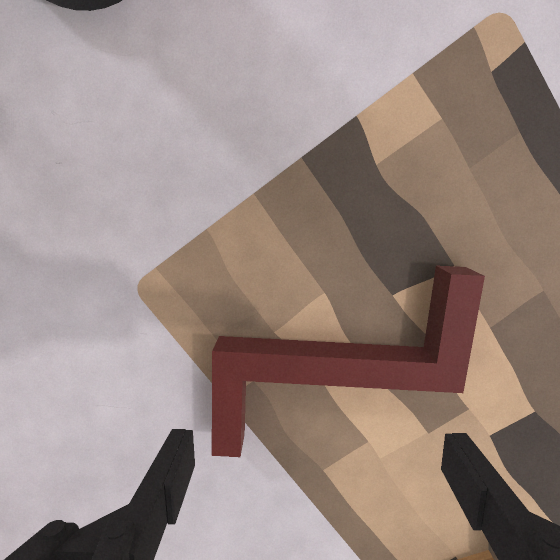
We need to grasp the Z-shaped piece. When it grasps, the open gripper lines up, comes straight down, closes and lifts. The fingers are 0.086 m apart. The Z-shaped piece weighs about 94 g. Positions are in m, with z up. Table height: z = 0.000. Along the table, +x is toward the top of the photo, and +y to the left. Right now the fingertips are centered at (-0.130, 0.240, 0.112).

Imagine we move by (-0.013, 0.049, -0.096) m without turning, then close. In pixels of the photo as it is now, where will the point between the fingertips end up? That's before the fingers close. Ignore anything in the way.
(223, 359)

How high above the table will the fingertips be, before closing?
0.016 m

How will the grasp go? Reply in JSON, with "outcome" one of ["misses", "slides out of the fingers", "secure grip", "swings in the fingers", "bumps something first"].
{"outcome": "bumps something first"}

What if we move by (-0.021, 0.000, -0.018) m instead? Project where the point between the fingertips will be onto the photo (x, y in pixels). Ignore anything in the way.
(313, 464)

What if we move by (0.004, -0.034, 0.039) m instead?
(467, 543)

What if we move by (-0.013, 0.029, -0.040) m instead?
(246, 414)

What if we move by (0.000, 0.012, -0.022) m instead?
(284, 411)
